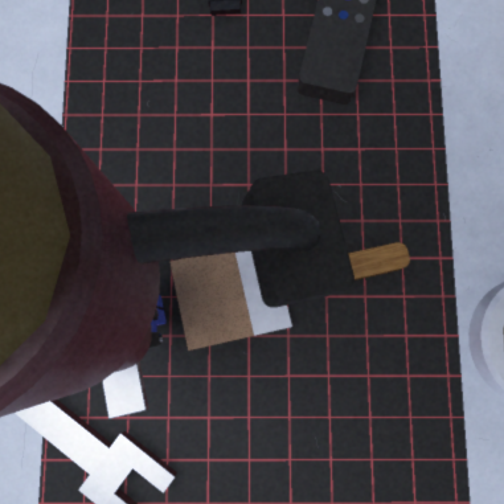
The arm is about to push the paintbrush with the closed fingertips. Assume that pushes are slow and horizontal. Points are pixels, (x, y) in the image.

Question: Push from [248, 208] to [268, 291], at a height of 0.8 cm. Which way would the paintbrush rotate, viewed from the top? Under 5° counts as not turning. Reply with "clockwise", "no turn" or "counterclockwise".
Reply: no turn
